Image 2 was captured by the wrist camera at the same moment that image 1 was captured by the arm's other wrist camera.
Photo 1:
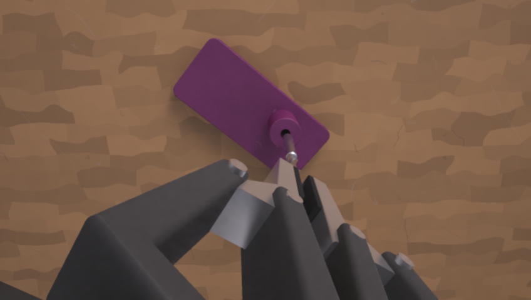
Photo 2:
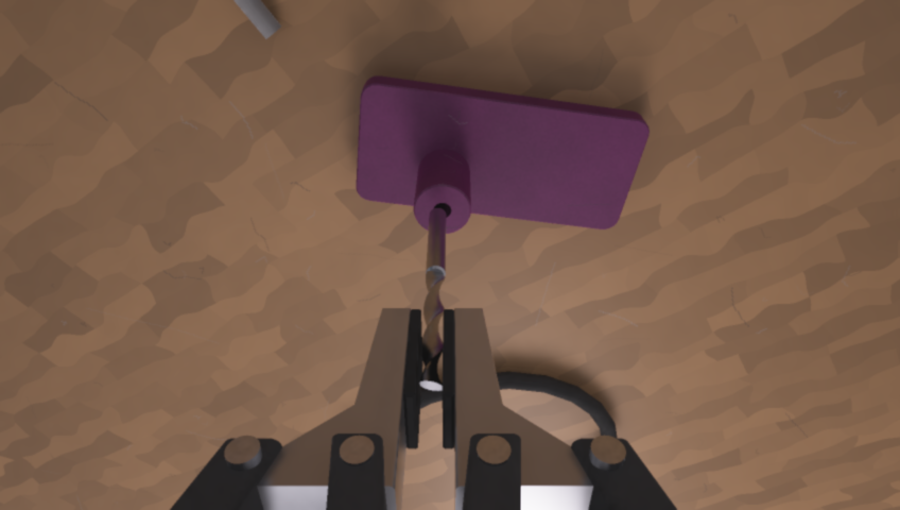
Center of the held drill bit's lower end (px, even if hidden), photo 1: (287, 137)
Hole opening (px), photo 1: (285, 133)
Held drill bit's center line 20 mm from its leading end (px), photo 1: (290, 151)
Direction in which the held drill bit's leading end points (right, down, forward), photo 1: [0.00, -0.32, 0.95]
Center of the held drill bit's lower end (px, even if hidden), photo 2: (437, 214)
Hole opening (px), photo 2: (442, 210)
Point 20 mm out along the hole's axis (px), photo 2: (440, 253)
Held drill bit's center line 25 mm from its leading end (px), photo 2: (435, 268)
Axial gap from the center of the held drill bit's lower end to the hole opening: 0.0030 m
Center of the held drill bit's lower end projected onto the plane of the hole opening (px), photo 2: (438, 208)
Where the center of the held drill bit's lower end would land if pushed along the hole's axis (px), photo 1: (286, 136)
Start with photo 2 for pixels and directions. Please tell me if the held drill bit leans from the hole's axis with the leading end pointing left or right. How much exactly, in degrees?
0.6° left
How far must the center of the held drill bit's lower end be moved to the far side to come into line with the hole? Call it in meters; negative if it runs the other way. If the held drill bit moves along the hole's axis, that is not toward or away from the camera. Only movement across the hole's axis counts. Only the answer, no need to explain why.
0.0005
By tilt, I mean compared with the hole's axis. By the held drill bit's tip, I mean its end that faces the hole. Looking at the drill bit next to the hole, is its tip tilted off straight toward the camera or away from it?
Its tip is tilted off away from the camera.
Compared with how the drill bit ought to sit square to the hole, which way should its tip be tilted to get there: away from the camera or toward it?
Toward it
